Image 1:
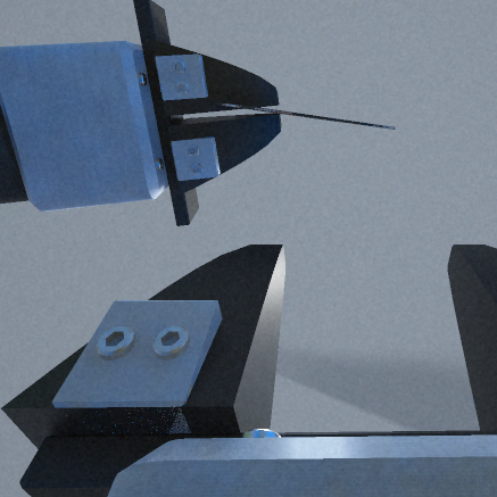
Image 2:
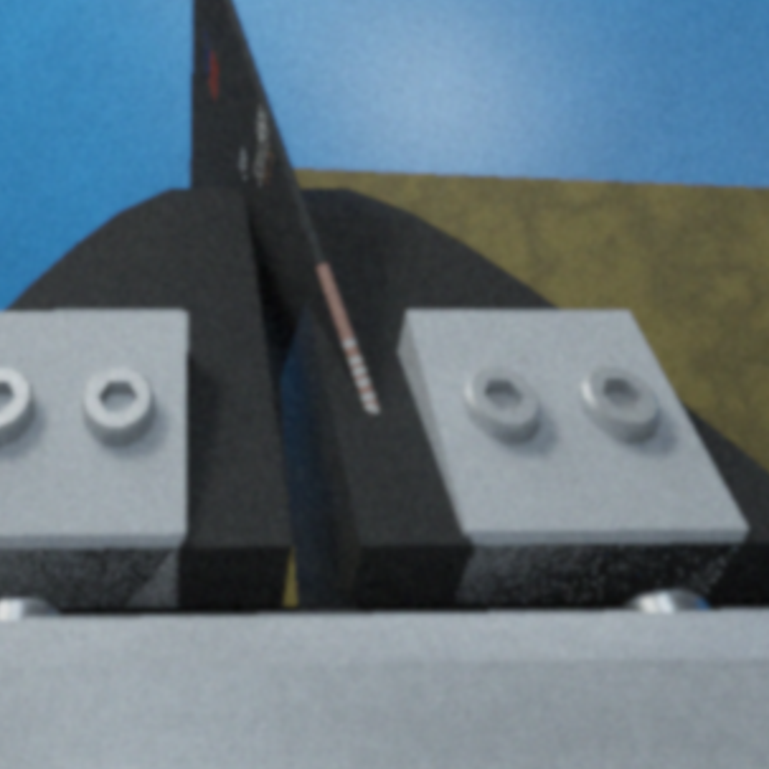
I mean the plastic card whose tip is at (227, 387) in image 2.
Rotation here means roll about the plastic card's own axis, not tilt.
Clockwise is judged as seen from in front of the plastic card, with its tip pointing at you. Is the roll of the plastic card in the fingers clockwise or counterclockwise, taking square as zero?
Clockwise
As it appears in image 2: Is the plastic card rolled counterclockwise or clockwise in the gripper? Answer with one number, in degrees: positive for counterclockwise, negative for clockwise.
13.5
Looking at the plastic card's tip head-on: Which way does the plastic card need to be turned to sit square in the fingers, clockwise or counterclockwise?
Counterclockwise
